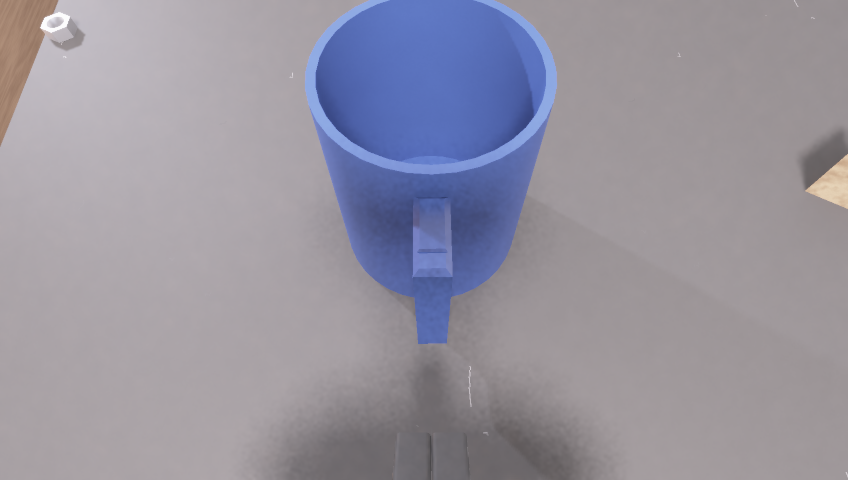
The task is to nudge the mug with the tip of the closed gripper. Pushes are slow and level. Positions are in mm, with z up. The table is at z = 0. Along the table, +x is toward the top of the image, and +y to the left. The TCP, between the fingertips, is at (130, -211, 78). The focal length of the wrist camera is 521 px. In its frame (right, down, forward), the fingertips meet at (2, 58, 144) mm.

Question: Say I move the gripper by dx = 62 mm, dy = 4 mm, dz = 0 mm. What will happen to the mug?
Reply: It slides along with almost no turn.

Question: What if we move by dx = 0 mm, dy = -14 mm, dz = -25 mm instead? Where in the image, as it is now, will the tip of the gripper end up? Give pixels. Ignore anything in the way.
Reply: (474, 458)

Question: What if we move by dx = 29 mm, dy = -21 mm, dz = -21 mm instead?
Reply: (492, 365)

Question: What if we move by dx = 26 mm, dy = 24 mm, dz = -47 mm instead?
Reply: (368, 389)

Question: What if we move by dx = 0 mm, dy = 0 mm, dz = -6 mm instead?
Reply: (431, 452)
